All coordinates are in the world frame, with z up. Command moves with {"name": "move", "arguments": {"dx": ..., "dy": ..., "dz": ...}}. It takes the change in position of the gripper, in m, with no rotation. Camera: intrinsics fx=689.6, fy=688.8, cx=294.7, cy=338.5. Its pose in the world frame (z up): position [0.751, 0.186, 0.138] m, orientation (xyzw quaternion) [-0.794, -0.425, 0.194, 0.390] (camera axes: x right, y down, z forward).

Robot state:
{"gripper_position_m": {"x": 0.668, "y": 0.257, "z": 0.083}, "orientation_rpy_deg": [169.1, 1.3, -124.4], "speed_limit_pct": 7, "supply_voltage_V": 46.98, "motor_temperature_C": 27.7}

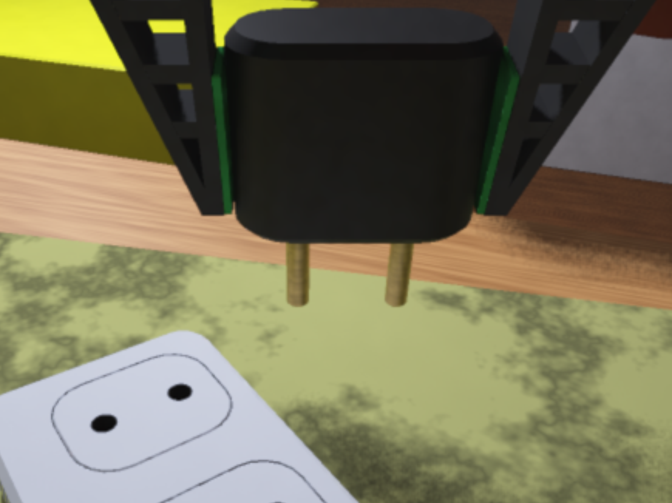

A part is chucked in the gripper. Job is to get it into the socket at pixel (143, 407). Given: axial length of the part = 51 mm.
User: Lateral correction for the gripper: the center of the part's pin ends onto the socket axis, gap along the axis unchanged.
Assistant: {"name": "move", "arguments": {"dx": -0.030, "dy": -0.033, "dz": 0.000}}
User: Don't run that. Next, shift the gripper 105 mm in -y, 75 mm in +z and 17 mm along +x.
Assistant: {"name": "move", "arguments": {"dx": 0.017, "dy": -0.105, "dz": 0.075}}
